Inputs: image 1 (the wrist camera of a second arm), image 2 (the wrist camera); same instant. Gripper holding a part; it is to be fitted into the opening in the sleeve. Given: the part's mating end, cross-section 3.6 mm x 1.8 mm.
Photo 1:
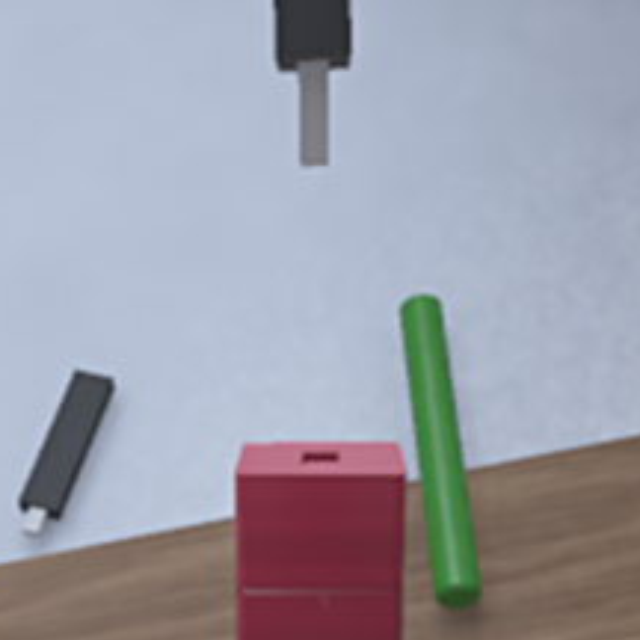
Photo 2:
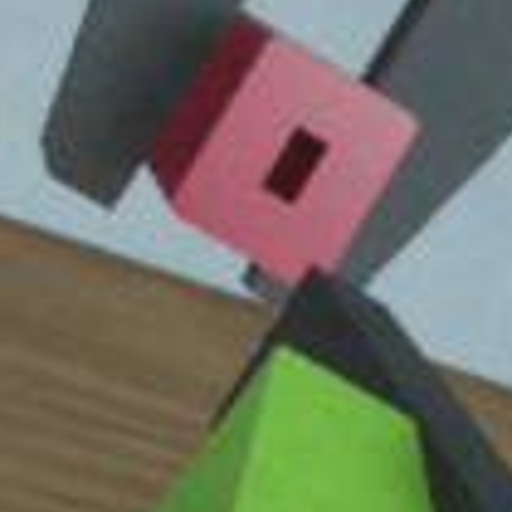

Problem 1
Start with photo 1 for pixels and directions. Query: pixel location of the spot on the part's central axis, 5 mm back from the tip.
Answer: (313, 78)
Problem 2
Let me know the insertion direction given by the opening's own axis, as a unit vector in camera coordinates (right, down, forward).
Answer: [0.02, 0.95, 0.31]
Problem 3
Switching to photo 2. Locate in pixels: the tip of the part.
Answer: (281, 336)
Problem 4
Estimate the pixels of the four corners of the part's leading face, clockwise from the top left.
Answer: (285, 297), (315, 315), (277, 376), (247, 358)
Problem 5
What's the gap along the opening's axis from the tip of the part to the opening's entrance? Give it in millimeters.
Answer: 17 mm
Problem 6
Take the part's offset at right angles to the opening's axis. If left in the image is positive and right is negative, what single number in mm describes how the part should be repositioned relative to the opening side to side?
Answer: -3 mm
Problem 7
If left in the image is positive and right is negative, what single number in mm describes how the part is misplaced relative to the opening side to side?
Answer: +3 mm
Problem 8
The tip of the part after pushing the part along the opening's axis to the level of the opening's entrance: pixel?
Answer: (239, 272)
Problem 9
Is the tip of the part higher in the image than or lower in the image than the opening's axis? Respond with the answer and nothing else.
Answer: lower
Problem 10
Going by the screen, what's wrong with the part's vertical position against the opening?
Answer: It's low
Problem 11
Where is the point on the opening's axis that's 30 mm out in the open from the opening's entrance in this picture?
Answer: (393, 265)
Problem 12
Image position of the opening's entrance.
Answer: (295, 165)
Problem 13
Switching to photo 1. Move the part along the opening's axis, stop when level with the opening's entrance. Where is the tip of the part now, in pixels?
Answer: (313, 439)
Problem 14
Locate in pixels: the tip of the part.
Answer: (314, 165)
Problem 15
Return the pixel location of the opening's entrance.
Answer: (320, 457)
